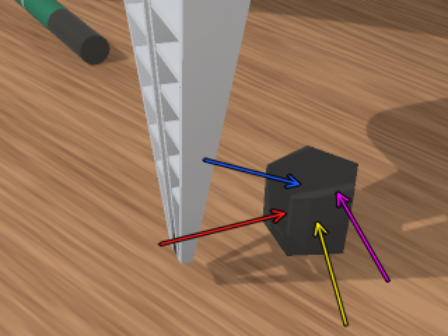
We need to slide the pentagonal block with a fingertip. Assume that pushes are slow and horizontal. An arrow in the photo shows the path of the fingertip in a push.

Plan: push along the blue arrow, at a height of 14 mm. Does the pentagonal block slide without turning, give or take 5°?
No
